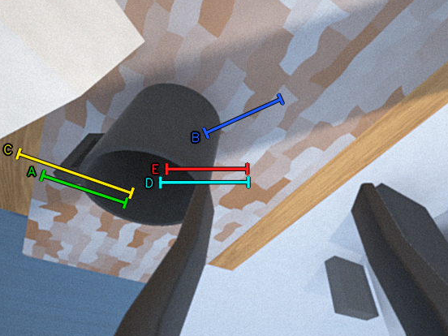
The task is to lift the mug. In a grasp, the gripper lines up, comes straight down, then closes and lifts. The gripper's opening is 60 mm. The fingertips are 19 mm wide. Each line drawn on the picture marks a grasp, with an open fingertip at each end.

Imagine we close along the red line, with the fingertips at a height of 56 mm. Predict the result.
It's held firmly, and lifts cleanly.
